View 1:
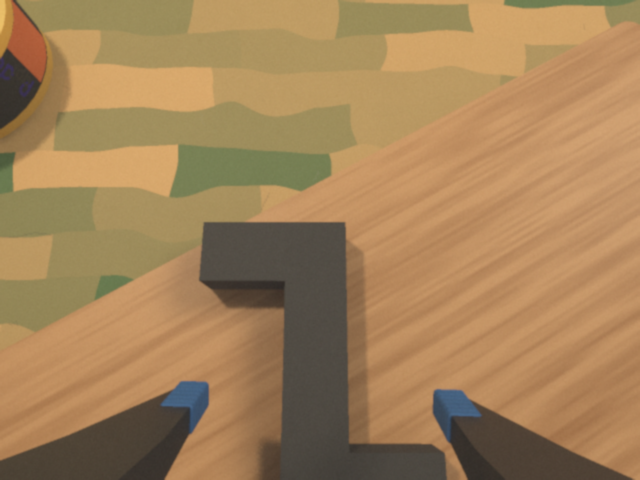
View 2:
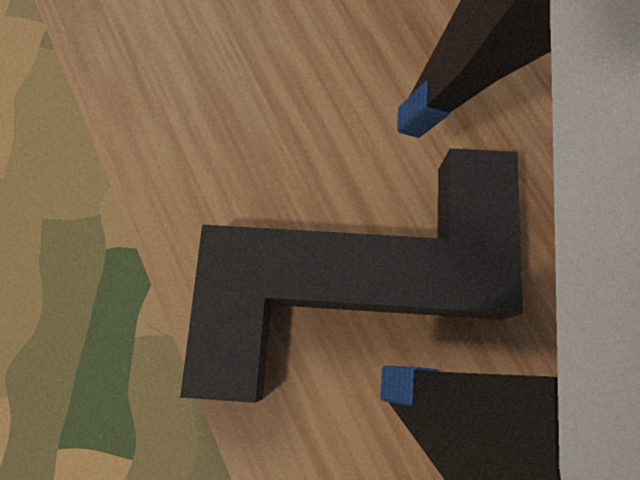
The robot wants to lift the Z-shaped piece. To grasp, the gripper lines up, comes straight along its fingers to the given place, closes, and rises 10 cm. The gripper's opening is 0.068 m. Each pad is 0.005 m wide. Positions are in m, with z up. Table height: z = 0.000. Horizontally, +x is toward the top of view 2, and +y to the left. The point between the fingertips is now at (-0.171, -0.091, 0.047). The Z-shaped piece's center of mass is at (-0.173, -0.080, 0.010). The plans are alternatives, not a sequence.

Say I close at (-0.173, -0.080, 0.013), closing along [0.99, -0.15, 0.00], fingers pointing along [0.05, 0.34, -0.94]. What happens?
It's held firmly, and lifts cleanly.

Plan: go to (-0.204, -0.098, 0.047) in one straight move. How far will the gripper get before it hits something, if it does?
All the way

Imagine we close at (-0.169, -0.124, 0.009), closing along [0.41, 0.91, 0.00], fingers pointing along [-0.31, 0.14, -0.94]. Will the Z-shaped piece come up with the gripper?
Yes

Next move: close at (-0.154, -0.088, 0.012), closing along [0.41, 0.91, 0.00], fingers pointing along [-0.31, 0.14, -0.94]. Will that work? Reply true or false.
false

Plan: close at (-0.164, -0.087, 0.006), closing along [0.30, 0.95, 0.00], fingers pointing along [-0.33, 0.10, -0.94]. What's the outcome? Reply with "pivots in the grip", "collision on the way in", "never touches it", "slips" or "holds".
collision on the way in

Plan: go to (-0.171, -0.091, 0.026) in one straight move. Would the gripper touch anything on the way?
No.

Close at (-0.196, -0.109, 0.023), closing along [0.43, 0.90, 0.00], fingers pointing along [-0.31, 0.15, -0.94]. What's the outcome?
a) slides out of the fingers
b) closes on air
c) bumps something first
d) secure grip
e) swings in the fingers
b

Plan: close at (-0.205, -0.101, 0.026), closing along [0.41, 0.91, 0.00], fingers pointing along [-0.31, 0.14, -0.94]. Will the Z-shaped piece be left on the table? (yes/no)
yes
